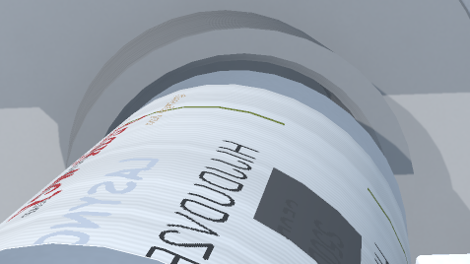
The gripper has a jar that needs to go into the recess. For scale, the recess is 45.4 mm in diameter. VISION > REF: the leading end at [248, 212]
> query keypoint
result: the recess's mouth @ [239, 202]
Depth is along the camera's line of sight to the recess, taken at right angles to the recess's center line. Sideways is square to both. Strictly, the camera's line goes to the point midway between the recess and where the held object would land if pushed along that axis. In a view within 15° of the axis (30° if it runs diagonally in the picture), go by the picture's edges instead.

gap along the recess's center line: 7.2 mm
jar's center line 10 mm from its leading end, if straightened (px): [263, 244]
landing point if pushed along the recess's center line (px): [238, 192]
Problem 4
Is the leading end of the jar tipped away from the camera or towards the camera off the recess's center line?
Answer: away
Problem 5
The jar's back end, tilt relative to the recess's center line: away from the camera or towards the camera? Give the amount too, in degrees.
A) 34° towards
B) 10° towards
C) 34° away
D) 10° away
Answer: B
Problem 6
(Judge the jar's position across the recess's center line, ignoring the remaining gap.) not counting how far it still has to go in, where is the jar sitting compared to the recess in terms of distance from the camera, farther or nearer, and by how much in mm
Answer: nearer, 1.5 mm
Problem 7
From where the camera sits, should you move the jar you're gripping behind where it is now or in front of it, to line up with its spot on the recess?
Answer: Behind
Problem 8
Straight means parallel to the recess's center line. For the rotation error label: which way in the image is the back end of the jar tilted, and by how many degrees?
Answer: Left, 18°
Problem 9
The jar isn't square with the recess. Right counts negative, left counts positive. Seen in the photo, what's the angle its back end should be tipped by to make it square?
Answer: -18°
